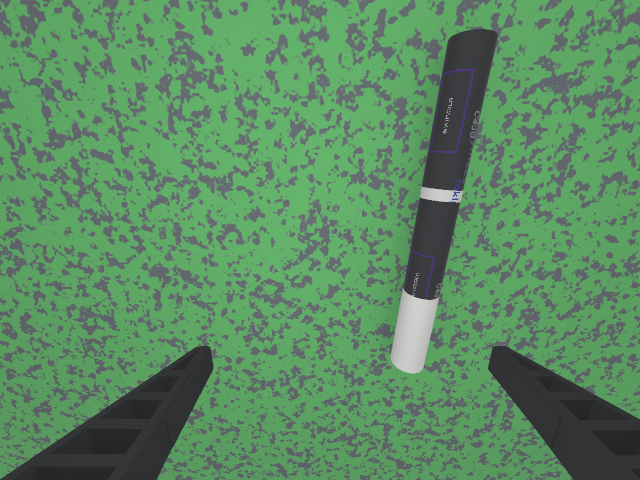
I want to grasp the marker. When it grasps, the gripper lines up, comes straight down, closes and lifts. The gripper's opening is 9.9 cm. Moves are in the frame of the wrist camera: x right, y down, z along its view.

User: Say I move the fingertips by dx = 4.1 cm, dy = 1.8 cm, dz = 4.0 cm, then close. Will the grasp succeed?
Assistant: Yes.

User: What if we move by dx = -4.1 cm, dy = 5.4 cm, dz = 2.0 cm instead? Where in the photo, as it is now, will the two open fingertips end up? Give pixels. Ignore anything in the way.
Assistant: (136, 460) and (363, 460)

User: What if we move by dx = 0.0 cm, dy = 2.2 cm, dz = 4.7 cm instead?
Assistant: (247, 359) and (432, 359)

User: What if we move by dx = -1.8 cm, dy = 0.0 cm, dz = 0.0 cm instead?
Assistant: (163, 357) and (440, 357)
